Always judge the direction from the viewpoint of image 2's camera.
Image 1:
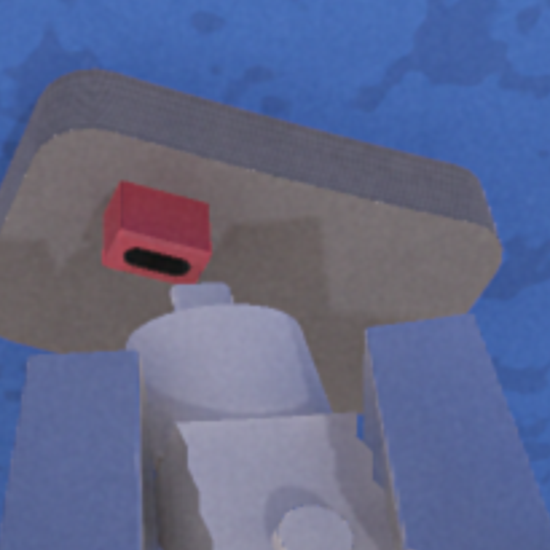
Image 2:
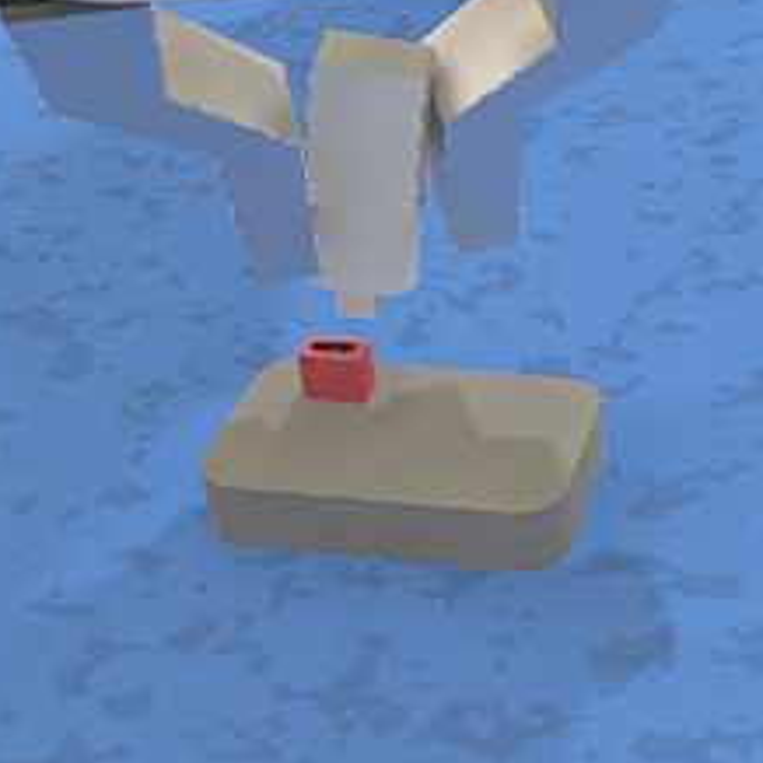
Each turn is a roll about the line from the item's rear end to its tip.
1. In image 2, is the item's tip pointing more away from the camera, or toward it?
Away

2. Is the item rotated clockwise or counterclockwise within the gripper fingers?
Clockwise

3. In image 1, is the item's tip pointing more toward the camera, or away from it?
Away
